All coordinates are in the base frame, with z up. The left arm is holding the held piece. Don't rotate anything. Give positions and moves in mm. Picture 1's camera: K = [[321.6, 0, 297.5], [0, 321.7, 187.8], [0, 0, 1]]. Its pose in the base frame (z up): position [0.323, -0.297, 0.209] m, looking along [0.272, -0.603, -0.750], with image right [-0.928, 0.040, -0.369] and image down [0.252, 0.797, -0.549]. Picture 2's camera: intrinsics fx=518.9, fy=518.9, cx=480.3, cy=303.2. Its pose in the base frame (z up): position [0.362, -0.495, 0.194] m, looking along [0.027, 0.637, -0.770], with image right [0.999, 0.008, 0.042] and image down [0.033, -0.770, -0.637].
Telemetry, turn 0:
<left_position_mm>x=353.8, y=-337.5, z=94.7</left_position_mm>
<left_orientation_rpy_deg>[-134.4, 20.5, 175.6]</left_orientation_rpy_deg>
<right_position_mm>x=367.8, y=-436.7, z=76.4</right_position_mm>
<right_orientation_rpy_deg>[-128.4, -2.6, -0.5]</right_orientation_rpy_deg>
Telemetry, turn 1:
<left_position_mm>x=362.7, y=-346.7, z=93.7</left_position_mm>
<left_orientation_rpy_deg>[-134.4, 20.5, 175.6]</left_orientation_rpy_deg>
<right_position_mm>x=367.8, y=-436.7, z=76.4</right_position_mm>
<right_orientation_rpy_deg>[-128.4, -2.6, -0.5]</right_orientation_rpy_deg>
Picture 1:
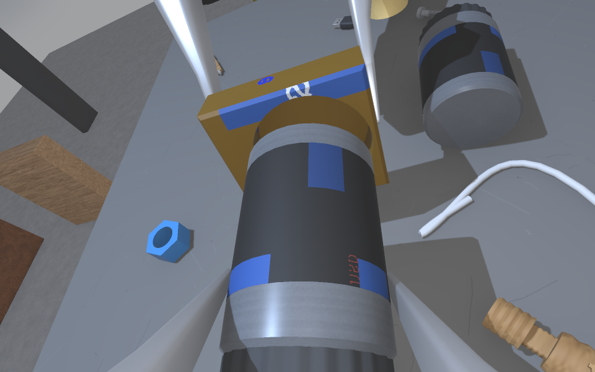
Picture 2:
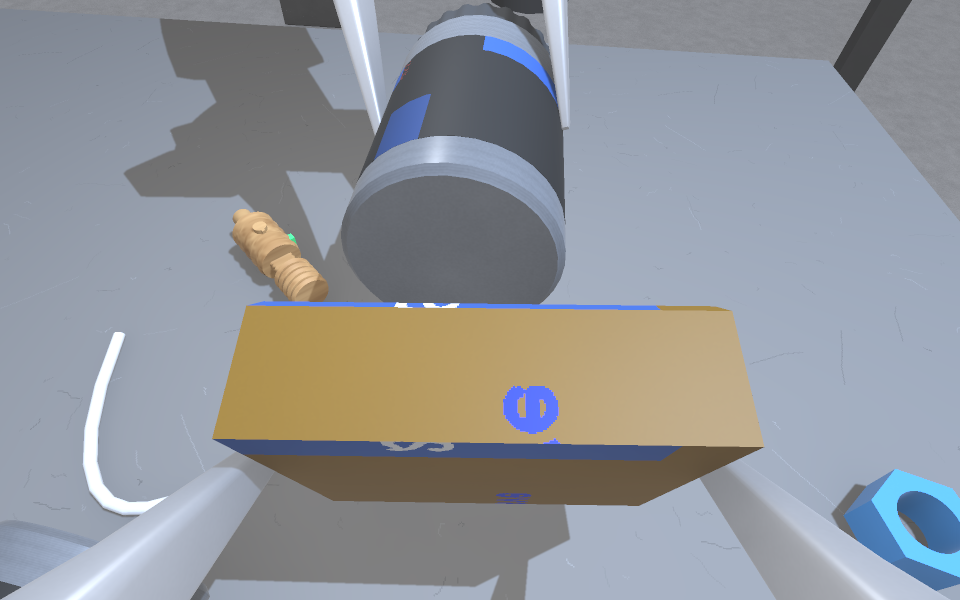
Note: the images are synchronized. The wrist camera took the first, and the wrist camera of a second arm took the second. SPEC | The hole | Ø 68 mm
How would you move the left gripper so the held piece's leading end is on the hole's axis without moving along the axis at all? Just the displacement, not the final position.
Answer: x=2.4, y=2.1, z=-10.0
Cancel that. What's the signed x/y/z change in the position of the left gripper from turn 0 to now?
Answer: x=8.9, y=-9.2, z=-1.0
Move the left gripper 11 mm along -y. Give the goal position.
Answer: x=362.7, y=-357.7, z=93.7
